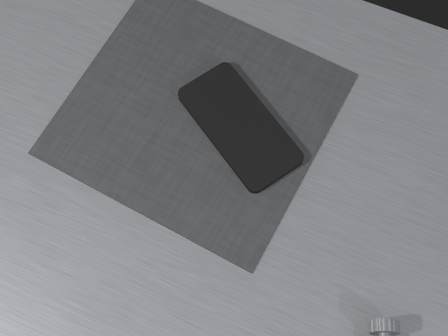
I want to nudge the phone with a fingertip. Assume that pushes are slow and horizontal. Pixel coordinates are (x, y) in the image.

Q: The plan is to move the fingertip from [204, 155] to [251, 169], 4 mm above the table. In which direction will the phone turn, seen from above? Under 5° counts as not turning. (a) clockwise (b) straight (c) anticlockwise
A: c
